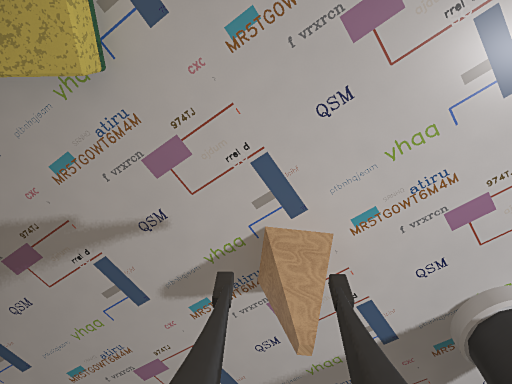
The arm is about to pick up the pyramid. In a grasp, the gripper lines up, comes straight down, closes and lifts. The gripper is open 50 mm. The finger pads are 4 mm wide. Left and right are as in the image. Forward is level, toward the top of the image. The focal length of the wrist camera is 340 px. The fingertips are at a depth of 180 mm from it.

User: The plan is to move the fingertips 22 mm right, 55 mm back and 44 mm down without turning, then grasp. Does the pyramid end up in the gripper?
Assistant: Yes.

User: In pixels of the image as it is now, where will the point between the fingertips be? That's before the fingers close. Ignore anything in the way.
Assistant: (307, 298)

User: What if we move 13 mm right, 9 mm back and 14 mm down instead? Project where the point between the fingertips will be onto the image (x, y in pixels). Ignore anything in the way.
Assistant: (301, 274)

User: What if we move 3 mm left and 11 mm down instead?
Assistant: (274, 265)

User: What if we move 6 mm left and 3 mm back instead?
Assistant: (268, 282)

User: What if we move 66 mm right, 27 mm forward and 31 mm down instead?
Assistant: (395, 206)

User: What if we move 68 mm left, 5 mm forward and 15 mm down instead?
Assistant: (160, 251)

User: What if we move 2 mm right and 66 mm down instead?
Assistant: (279, 216)

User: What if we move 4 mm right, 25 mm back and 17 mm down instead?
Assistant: (285, 292)
